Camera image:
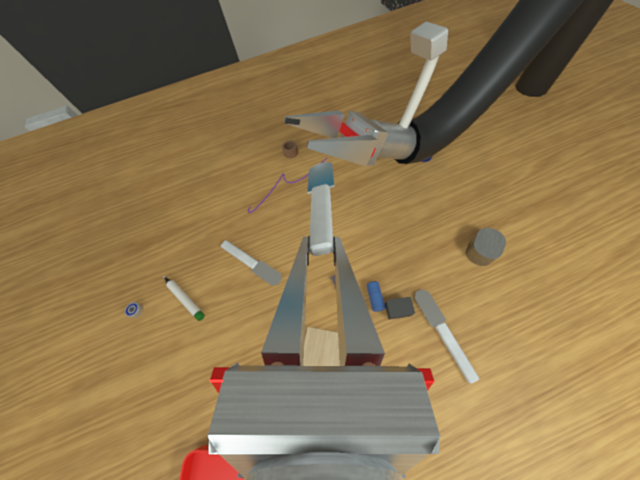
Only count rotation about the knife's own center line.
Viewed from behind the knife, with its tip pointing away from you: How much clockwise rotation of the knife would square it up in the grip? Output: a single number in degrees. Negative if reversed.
18
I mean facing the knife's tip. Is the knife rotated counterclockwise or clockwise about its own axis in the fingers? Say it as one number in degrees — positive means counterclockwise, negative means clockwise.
-18
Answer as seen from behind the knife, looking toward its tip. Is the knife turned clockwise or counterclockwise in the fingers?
counterclockwise
